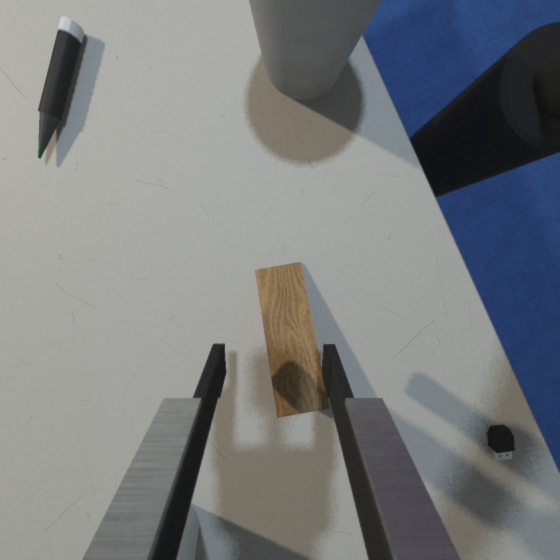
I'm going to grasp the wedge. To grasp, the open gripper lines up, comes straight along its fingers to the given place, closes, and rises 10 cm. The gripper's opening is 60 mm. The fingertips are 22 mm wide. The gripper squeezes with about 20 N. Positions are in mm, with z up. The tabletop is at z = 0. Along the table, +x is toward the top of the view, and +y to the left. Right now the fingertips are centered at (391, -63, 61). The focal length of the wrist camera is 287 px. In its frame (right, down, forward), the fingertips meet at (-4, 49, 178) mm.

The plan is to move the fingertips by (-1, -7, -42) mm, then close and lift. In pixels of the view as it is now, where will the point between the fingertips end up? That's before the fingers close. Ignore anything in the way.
(283, 339)

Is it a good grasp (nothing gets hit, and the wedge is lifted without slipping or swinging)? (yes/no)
yes
